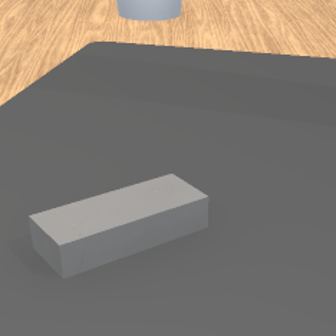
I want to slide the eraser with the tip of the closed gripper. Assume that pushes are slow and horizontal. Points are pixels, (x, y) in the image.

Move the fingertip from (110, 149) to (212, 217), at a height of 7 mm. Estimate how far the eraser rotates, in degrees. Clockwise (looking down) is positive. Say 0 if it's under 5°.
46
